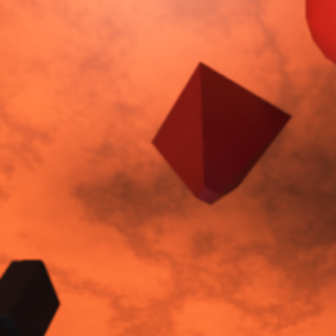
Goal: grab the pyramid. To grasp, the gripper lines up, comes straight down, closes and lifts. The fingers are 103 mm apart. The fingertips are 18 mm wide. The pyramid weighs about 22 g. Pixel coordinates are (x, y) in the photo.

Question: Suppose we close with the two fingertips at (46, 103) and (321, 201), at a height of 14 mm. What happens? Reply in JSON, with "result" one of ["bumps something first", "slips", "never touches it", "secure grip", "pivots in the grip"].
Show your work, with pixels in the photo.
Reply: Way in: clear.
The fingers overlap it by 27 mm from their tips.
Width at the pads: 29 mm
Once gripped, the pads press on it about 25° from head-on.
Weight: about 22 g
Center of mass: (217, 145), 5 mm horizontally from the middle of where it's gripped
The pads can hold that.
Answer: {"result": "secure grip"}
